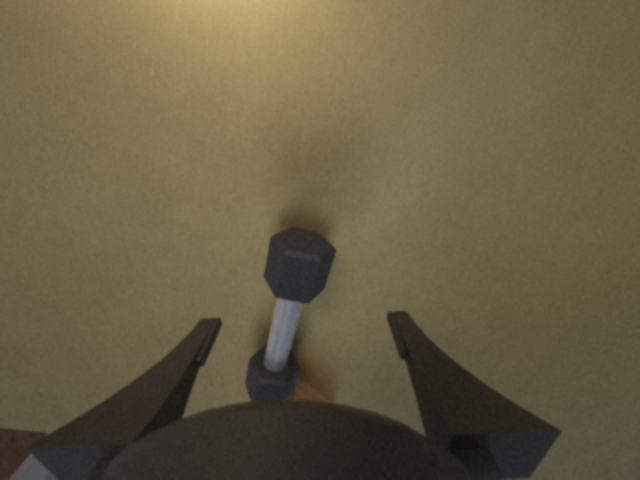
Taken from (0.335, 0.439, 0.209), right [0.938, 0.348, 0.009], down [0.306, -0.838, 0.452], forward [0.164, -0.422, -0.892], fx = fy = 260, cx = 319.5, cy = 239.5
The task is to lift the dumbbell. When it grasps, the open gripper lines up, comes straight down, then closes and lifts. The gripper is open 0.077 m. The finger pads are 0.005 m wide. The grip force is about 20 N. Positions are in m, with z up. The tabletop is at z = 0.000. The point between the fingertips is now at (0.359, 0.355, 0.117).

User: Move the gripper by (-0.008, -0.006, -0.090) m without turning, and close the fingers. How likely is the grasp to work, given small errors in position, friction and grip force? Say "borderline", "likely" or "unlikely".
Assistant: unlikely

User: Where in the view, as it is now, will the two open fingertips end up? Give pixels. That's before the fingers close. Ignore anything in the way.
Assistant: (248, 240) and (346, 236)

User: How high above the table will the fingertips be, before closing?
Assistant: 0.028 m

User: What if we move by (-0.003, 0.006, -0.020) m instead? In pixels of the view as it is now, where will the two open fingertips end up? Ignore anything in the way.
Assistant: (230, 282) and (377, 277)

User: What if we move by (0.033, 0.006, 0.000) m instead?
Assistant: (292, 328) and (454, 323)
